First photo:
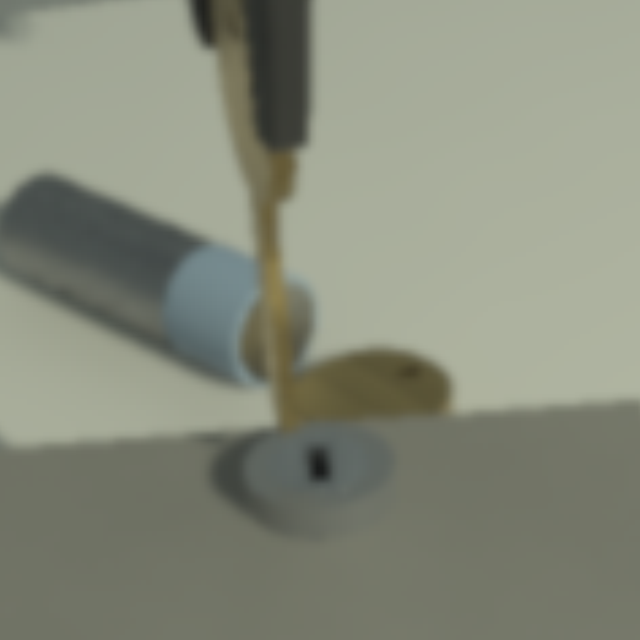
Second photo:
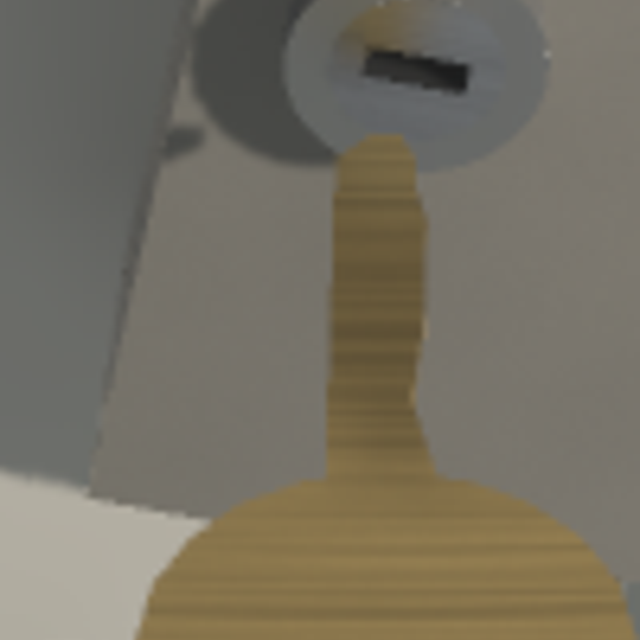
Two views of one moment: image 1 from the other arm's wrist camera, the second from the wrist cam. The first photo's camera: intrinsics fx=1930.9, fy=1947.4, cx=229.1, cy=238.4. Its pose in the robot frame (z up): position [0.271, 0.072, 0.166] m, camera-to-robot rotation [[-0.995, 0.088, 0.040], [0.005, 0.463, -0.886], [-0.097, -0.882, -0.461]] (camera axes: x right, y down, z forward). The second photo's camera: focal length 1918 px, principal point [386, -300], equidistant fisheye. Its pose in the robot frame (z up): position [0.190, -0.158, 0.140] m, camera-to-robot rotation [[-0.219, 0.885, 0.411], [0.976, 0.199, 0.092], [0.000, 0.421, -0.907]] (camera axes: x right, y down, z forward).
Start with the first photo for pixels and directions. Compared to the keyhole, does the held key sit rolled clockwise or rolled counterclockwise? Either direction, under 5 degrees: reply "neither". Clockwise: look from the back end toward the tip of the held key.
Counterclockwise
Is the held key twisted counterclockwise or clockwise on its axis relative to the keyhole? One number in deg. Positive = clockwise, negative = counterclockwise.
-14
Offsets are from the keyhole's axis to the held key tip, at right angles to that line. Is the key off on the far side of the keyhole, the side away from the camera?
Yes
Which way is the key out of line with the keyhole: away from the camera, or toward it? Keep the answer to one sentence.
It is out of line away from the camera.
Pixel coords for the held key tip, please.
[286, 427]
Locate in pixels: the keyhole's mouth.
[318, 463]
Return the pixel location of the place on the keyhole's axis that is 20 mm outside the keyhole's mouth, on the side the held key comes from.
[306, 330]
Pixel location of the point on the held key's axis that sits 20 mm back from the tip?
[273, 292]
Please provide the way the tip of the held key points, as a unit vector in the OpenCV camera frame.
[0.10, 0.88, 0.46]
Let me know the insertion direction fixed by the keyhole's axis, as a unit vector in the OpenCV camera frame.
[0.10, 0.88, 0.46]
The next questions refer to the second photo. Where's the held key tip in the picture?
[386, 145]
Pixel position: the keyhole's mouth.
[416, 70]
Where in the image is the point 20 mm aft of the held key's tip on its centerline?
[386, 332]
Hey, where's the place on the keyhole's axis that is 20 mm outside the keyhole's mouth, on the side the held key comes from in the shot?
[420, 246]
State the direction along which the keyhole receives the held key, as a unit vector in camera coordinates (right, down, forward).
[0.00, -0.42, 0.91]
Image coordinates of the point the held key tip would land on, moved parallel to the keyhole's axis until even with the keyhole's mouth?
[386, 105]
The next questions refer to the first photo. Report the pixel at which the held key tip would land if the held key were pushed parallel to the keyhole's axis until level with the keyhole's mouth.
[289, 459]
